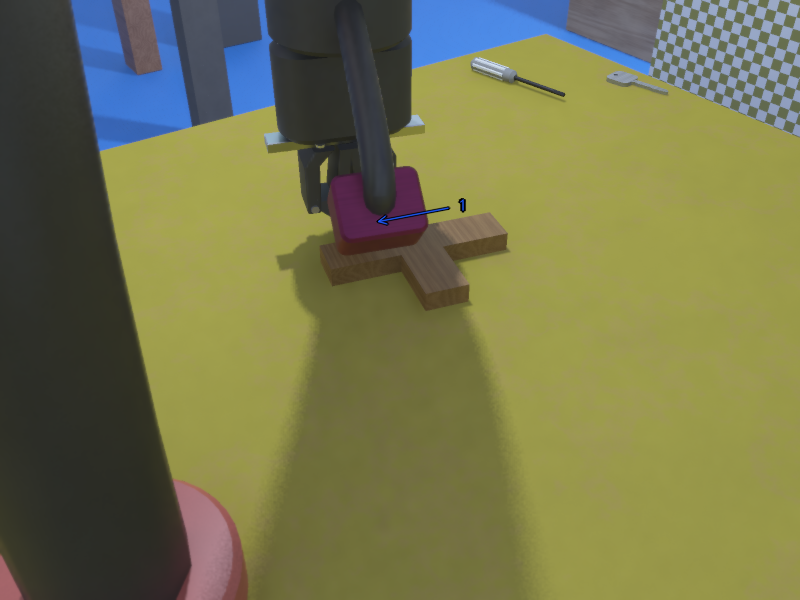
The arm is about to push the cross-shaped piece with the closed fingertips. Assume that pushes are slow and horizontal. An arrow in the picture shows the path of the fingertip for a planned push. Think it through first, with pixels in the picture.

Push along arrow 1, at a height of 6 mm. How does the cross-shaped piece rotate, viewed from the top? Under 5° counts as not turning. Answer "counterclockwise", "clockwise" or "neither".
Center of mass: (414, 247)
Path: (448, 208) to (378, 221)
Looking along the push, its line passes 35 mm right of the center of mass.
Pushing on the right turns it counterclockwise.
Answer: counterclockwise
